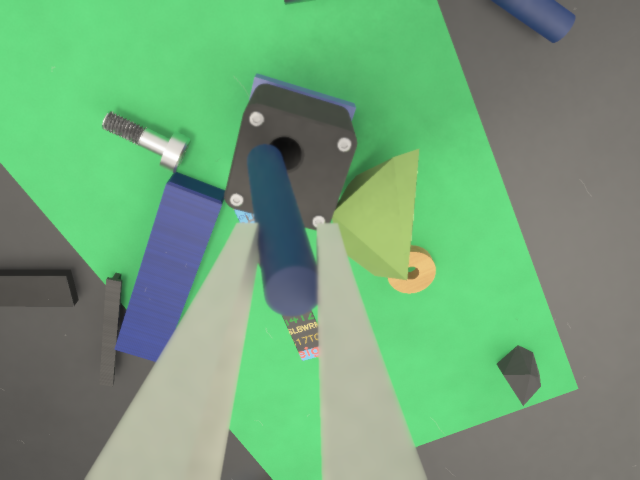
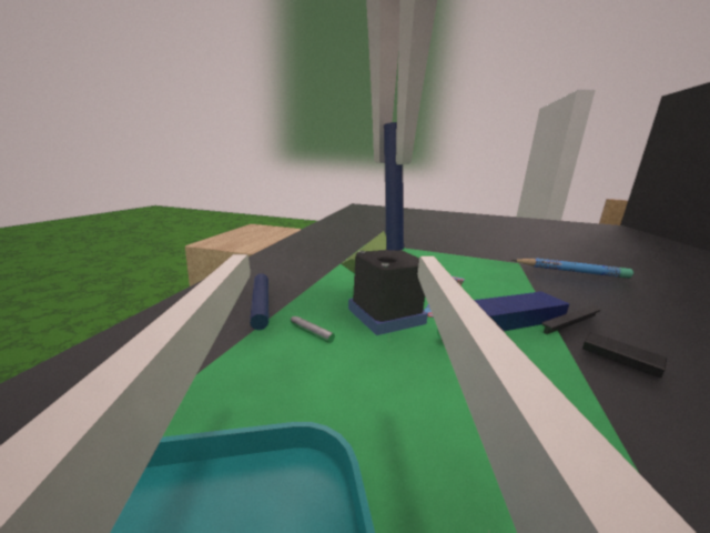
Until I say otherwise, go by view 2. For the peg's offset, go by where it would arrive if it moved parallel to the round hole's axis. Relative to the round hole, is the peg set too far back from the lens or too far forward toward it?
Too far forward toward the lens, 4.7 mm.
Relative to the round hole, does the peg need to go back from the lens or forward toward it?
Back from the lens, 4.7 mm.
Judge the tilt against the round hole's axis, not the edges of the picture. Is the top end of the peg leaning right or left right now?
Left
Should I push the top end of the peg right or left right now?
Right
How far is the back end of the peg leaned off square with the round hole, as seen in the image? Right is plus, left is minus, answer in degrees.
-6°
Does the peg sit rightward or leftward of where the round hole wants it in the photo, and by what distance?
Rightward, 5.1 mm
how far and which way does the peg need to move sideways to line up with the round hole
5.1 mm left
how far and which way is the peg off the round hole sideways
5.1 mm right
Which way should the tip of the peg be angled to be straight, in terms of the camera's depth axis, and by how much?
Away from the camera, 6°
